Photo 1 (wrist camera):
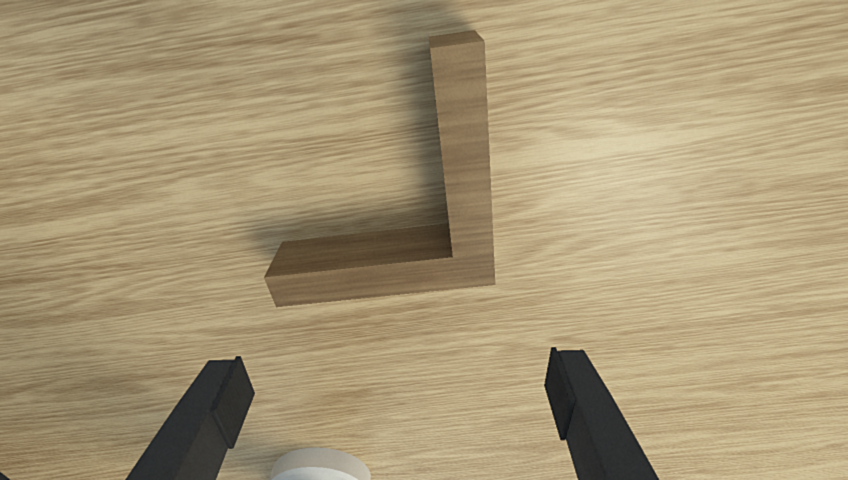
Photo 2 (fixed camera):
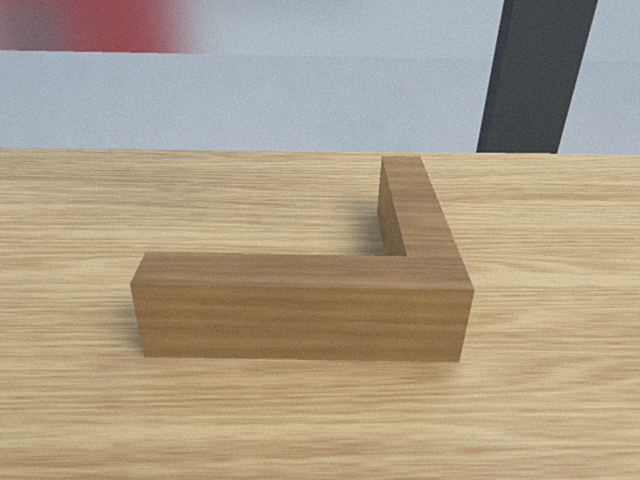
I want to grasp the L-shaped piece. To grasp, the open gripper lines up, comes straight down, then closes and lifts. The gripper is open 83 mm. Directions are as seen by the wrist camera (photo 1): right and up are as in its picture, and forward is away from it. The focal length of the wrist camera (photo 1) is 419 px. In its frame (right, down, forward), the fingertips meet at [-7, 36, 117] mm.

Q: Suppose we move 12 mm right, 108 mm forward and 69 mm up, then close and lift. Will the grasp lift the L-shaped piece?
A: Yes.
